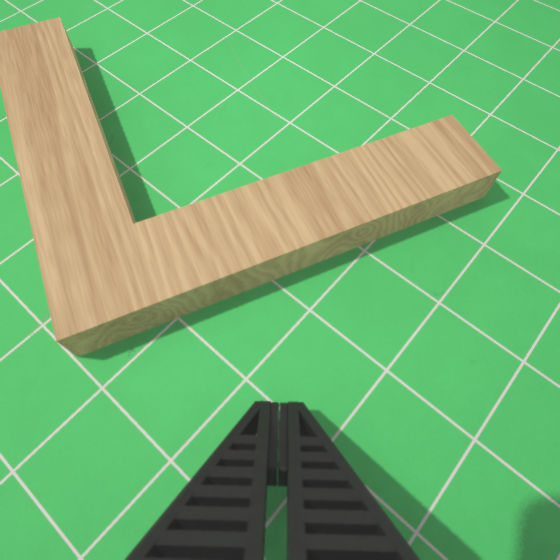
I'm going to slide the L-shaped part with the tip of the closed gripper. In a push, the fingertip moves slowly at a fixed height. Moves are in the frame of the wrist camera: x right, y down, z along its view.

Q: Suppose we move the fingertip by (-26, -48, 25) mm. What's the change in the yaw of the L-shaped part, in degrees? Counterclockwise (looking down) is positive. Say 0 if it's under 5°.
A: 0
